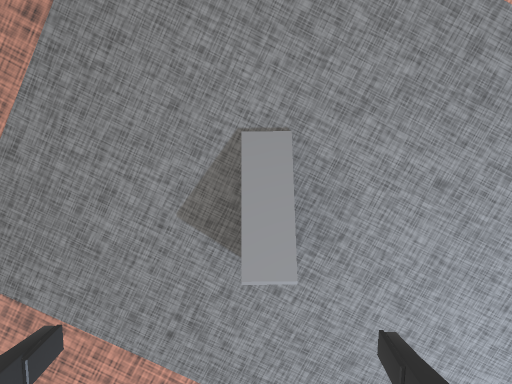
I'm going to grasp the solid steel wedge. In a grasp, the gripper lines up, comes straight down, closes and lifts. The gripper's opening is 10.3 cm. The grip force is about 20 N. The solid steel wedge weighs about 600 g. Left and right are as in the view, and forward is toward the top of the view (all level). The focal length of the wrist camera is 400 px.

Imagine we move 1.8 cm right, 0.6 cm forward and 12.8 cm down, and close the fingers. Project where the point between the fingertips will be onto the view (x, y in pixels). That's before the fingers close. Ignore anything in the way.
(267, 225)

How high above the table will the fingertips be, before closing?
2.4 cm

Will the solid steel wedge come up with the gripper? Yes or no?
Yes
